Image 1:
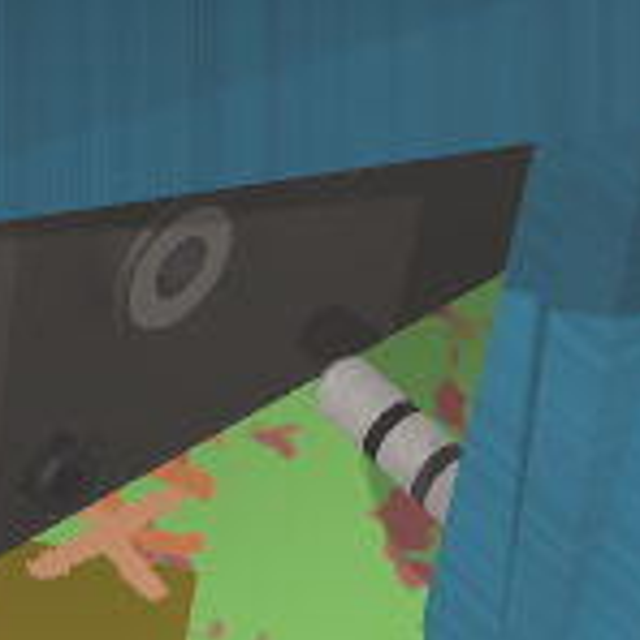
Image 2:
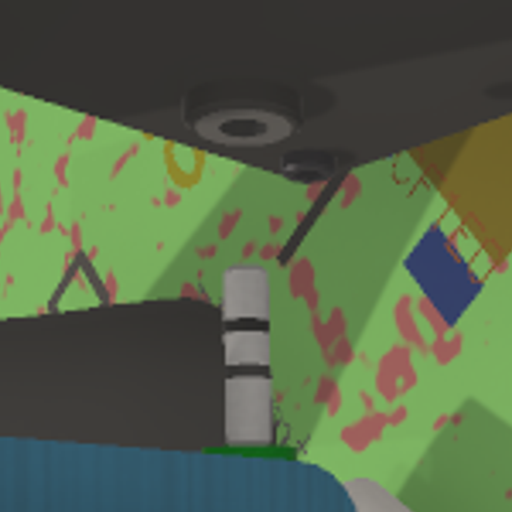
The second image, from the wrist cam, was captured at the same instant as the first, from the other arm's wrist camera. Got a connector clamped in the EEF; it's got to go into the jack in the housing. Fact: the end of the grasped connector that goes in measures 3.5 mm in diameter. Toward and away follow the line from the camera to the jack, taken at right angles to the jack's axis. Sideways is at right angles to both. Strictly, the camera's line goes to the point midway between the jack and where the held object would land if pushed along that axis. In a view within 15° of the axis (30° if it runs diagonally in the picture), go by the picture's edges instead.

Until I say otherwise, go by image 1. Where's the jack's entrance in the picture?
[180, 267]

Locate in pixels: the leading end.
[332, 378]

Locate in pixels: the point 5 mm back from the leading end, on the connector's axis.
[399, 438]

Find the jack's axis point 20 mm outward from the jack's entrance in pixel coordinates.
[464, 474]

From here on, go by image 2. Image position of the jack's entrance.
[243, 127]

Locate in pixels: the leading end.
[245, 266]

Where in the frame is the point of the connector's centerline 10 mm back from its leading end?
[248, 396]

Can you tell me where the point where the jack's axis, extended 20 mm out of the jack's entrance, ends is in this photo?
[247, 381]

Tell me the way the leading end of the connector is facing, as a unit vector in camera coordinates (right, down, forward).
[-0.02, -1.00, -0.01]

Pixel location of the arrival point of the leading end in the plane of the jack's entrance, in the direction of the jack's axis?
[243, 127]

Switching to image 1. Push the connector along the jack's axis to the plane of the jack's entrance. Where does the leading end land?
[180, 267]

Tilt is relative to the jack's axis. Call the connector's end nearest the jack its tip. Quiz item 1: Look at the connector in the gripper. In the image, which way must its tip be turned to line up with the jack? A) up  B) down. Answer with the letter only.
B

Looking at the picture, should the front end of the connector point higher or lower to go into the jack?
lower

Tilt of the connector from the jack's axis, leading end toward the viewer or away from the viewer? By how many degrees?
0 degrees
